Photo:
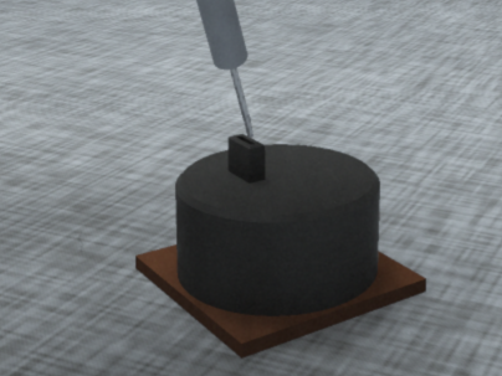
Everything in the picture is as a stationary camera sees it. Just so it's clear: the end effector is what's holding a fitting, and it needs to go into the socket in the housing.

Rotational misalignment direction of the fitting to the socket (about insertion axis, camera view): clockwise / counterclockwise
clockwise
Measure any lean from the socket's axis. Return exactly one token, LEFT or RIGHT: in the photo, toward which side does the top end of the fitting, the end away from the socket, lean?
LEFT
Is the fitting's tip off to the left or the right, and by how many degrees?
The right, 12°
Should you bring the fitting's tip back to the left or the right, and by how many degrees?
The left, 12°
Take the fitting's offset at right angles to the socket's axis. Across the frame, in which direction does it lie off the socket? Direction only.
right
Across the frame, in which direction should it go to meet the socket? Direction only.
left
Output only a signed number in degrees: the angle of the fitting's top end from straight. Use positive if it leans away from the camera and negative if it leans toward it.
-13
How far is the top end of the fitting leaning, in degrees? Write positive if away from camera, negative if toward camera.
-13°
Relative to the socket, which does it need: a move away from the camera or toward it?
away
